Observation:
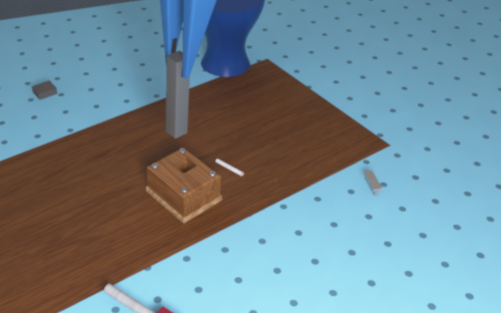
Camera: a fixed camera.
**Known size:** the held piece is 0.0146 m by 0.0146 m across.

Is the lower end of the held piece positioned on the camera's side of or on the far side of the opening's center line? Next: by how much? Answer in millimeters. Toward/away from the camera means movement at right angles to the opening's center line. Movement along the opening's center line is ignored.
Far side, 0.3 mm

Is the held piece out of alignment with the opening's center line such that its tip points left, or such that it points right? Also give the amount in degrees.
Left, 2°

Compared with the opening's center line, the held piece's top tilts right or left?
Right

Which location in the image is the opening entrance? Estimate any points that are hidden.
(184, 165)

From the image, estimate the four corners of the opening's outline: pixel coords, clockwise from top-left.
(172, 164), (186, 157), (197, 165), (183, 173)

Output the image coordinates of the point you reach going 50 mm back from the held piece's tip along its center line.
(177, 84)

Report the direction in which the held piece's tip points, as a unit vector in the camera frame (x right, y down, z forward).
[-0.03, 0.78, 0.62]

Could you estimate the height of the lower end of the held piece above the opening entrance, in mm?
39.6 mm

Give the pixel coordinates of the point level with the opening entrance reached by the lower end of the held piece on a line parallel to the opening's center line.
(177, 165)
